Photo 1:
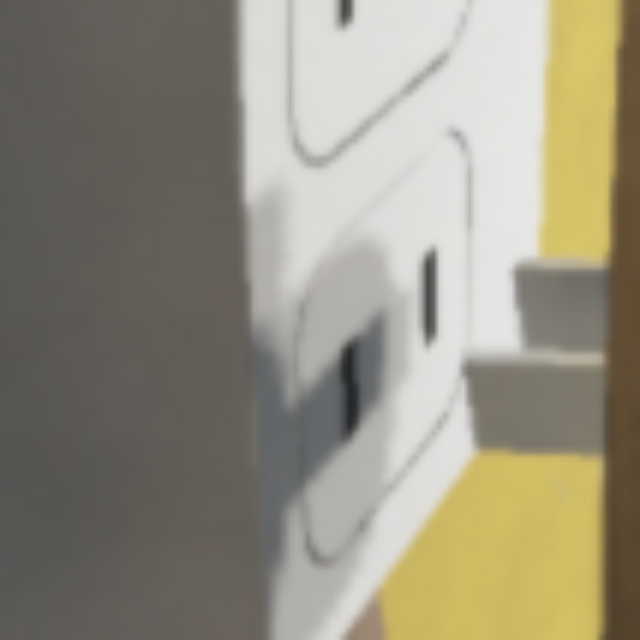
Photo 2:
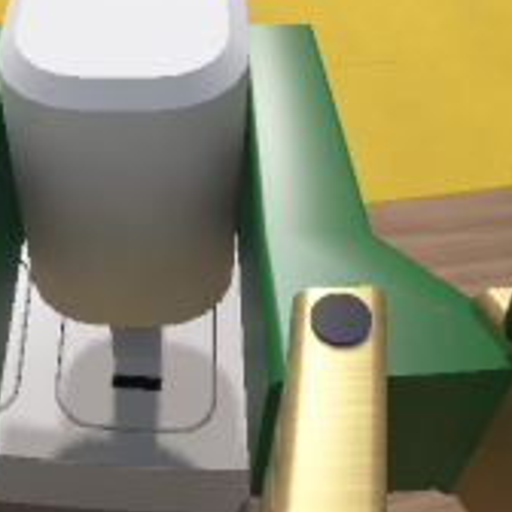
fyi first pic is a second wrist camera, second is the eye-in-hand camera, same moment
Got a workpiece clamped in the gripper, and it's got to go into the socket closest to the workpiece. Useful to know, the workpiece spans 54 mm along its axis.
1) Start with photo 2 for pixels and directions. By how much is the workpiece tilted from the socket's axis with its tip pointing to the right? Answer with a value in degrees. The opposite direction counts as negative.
7

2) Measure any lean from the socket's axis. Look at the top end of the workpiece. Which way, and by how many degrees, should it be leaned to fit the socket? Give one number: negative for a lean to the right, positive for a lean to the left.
-7°
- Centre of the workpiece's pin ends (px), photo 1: (493, 350)

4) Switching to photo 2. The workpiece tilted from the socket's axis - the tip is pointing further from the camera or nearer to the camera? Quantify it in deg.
Nearer, 7°

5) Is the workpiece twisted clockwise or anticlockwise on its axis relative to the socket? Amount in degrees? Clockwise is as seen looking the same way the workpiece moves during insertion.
0°
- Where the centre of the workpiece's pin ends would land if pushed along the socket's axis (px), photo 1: (395, 330)
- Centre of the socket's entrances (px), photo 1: (391, 342)
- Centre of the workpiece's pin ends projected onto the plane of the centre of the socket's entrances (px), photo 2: (135, 338)
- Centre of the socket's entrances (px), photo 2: (138, 342)

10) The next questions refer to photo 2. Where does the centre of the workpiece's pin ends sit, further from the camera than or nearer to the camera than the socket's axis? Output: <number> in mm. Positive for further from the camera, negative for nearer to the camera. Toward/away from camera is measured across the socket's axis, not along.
1

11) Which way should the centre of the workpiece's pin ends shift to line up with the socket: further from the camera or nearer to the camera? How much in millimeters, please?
Nearer, 1 mm
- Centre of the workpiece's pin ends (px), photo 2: (138, 316)
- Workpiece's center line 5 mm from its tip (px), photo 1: (570, 353)
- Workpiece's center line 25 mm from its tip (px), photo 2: (133, 192)
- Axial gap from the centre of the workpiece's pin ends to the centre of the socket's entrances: 7 mm

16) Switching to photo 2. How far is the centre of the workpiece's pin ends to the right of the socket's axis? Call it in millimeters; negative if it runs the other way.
-1

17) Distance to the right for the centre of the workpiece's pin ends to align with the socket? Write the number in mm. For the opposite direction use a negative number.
1
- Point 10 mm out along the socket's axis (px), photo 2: (144, 310)
